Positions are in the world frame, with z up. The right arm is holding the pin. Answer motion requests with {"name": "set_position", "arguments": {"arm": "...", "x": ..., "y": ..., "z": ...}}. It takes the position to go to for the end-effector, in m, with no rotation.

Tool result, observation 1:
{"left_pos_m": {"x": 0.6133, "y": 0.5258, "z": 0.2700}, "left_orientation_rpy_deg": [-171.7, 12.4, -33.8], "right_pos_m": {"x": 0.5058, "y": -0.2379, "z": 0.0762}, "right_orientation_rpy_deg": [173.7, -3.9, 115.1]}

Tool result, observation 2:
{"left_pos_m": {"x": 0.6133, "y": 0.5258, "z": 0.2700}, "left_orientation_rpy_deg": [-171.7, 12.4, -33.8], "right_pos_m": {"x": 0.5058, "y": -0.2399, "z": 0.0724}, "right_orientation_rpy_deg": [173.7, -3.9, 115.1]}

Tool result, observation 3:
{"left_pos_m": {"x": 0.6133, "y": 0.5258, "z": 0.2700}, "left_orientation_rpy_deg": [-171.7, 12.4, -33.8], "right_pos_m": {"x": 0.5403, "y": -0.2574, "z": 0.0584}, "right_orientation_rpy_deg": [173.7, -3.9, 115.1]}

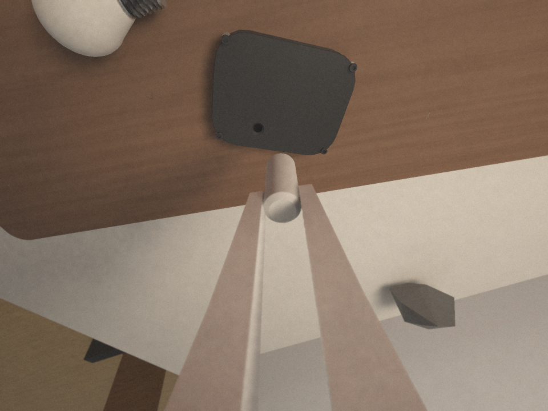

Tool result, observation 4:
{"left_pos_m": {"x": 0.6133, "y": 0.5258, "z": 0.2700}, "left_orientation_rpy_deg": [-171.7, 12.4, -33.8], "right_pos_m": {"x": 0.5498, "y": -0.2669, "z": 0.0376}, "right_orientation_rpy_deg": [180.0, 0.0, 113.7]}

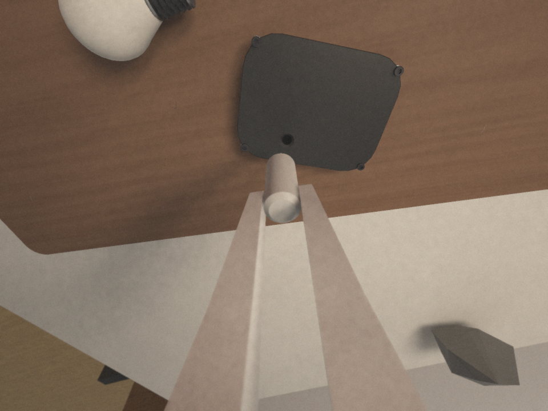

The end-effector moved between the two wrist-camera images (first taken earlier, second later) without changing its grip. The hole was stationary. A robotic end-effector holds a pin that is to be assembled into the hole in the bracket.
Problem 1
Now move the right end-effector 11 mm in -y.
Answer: {"name": "set_position", "arguments": {"arm": "right", "x": 0.5498, "y": -0.2779, "z": 0.0376}}
